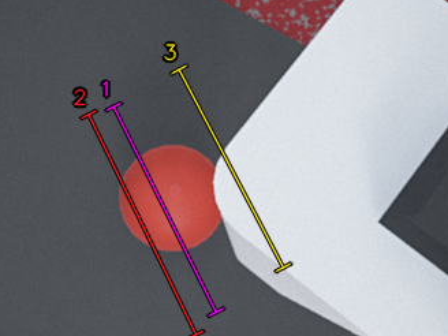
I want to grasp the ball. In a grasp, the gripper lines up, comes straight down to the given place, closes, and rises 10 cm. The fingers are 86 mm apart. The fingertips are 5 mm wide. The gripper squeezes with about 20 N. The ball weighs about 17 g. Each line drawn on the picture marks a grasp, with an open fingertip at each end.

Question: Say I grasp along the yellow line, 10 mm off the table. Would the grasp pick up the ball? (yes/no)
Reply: no
